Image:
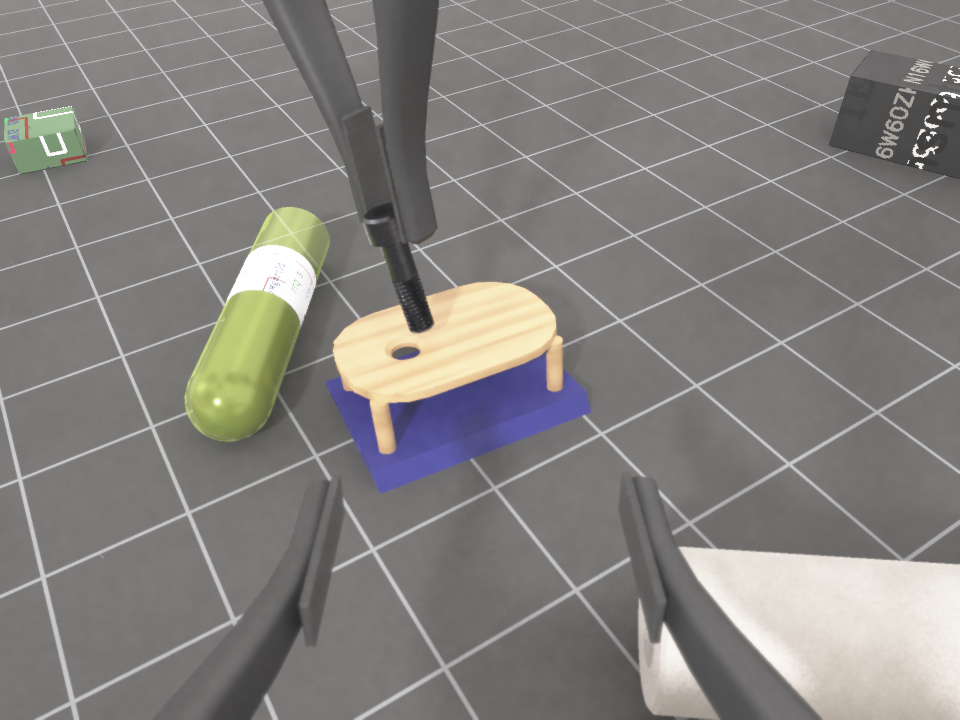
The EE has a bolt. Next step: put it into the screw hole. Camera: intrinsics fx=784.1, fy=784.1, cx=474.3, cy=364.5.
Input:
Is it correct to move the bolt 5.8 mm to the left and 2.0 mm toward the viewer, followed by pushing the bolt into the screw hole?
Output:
No. Swing the bolt's back end 9° to the right and 6° toward the viewer, pivoting on its leading end. Then make that move, and slide it straight in.
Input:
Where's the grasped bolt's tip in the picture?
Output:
(421, 326)
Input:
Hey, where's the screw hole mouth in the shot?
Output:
(405, 347)
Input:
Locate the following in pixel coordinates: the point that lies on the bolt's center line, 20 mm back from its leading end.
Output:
(401, 266)
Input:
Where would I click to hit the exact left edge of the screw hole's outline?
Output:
(390, 349)
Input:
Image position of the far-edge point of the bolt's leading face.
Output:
(421, 320)
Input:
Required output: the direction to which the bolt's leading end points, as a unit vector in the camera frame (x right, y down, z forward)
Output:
[0.25, 0.82, 0.52]
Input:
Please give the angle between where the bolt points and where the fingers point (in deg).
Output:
8
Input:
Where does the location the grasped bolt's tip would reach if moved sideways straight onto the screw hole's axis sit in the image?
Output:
(402, 333)
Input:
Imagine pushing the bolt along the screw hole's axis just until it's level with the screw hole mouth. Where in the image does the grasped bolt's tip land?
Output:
(423, 341)
